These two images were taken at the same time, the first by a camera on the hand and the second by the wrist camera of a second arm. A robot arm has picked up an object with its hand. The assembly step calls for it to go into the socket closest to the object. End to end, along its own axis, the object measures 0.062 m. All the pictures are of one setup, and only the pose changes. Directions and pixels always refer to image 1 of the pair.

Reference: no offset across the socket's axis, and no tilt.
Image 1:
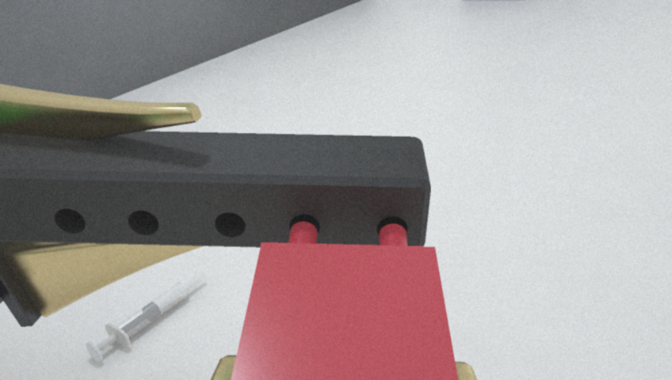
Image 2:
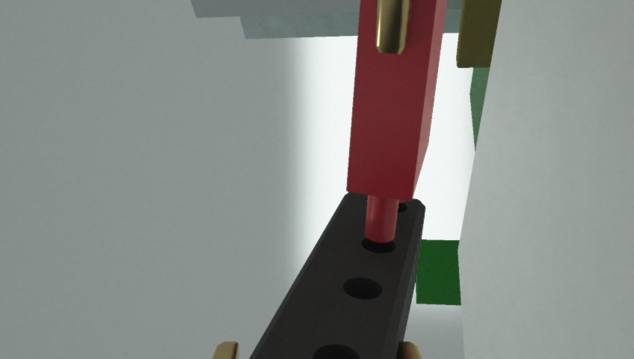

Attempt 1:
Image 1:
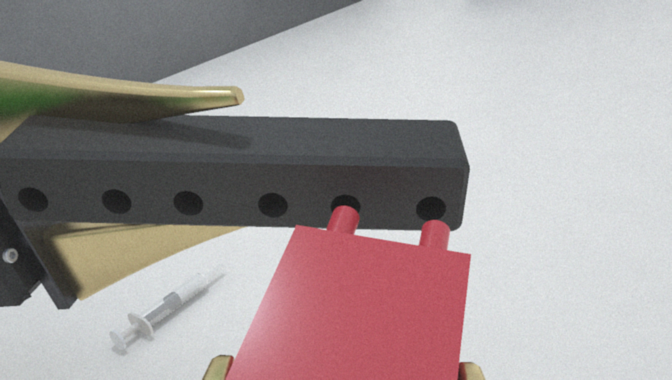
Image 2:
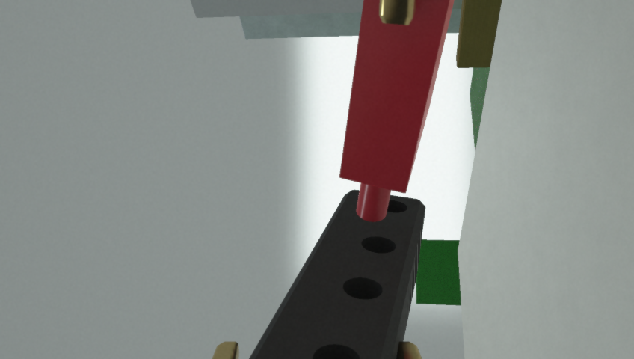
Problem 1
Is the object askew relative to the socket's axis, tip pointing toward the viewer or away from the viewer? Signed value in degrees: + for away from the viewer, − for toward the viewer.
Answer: -4.4

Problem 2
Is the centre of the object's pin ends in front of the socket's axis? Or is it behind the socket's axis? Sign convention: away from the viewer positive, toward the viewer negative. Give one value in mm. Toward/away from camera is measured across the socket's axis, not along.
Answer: -2

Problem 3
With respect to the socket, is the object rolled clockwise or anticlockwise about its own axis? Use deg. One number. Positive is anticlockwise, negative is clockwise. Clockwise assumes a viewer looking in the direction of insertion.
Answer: 0.0
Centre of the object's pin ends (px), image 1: [390, 222]
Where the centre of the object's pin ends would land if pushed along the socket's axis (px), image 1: [389, 200]
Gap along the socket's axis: 10 mm

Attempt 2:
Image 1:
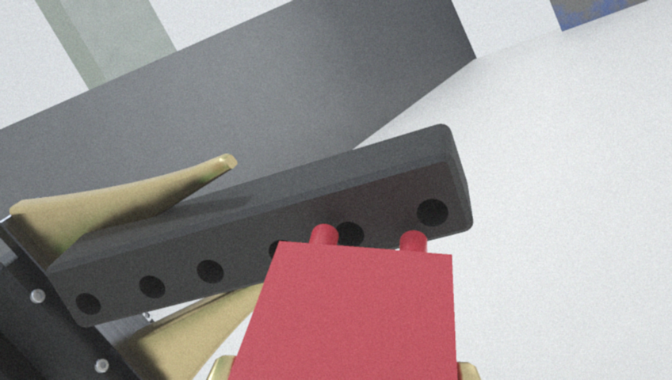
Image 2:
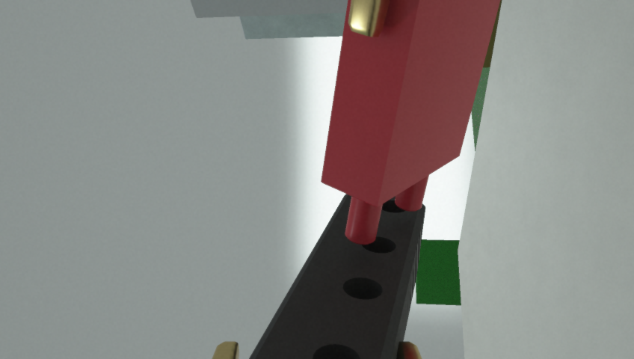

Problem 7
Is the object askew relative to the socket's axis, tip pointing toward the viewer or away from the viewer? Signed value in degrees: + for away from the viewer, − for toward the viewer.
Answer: -6.0

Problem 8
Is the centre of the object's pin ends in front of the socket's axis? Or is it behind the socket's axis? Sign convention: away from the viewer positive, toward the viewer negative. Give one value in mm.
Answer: 3

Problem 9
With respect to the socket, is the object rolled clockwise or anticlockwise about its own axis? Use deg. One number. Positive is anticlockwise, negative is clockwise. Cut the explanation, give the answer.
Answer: -21.0
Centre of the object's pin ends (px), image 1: [369, 237]
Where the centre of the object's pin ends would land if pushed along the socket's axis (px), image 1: [370, 230]
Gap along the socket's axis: 4 mm

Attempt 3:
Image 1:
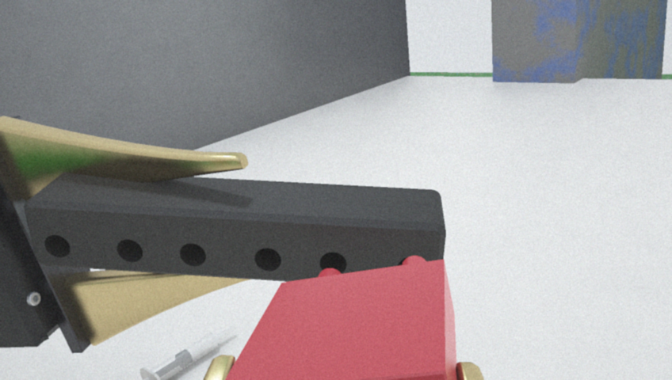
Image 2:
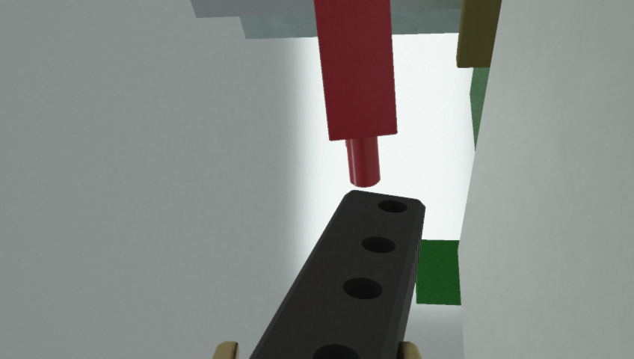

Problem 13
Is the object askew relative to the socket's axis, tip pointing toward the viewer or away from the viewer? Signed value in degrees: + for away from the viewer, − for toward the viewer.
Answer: 8.3

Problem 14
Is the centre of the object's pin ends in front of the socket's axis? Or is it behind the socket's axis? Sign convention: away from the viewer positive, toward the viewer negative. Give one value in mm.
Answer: -8

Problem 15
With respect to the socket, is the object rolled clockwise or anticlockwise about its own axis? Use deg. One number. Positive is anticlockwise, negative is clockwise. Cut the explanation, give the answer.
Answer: 15.0
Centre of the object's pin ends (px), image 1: [372, 273]
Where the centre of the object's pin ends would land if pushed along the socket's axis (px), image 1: [374, 244]
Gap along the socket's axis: 16 mm

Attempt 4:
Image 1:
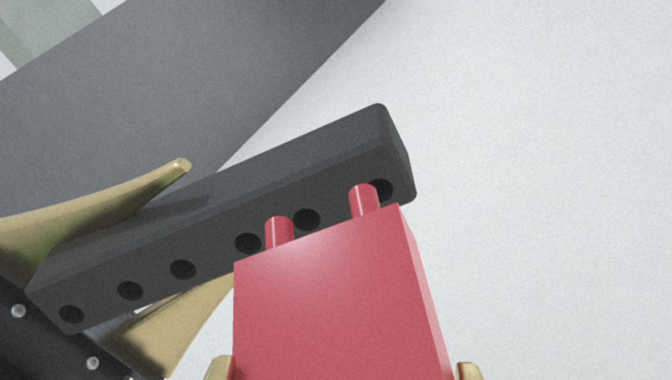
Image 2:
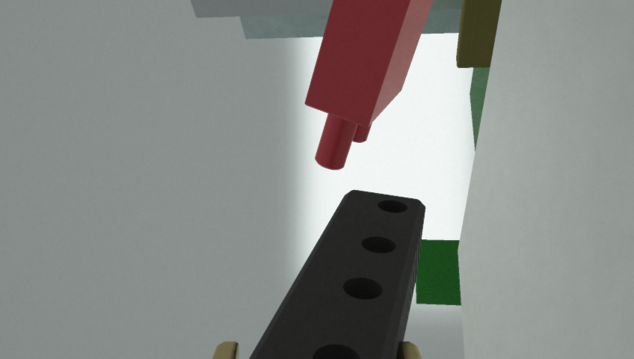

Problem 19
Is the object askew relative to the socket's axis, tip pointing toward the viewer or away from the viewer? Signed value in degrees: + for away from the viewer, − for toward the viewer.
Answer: -11.4

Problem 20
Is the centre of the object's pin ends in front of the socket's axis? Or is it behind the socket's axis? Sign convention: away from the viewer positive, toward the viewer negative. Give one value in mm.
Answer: -11

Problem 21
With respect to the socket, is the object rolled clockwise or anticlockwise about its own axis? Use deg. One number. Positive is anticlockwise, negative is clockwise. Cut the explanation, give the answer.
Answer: -2.4
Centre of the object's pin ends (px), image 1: [319, 208]
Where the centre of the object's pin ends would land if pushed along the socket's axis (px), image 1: [321, 172]
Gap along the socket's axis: 19 mm

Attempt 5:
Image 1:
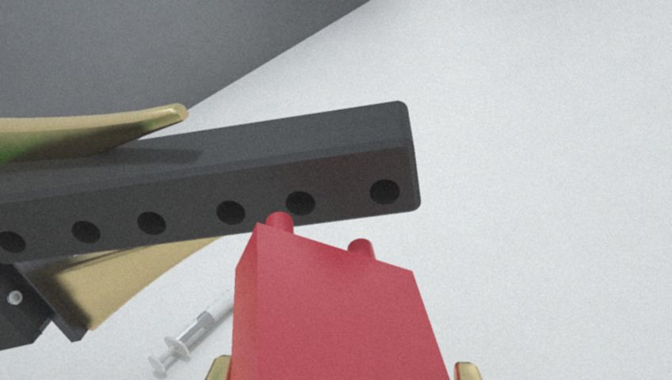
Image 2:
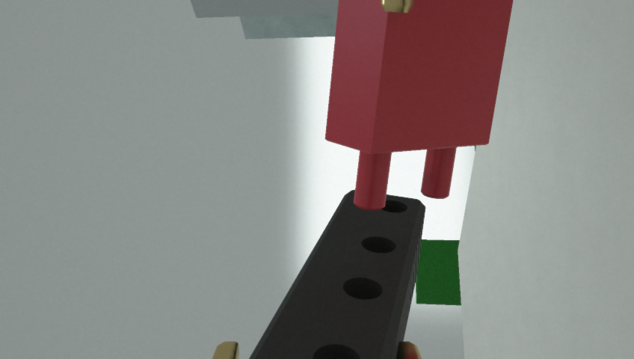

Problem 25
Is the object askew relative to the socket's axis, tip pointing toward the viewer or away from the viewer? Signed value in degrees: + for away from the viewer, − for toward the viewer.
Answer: 1.4

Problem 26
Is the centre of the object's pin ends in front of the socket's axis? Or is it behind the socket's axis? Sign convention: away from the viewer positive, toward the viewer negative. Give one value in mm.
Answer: 6

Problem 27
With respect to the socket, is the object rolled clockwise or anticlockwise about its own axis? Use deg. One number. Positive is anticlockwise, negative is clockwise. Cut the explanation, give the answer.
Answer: -35.6
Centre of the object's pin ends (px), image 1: [320, 235]
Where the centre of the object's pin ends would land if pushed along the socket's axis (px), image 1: [322, 213]
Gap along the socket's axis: 10 mm
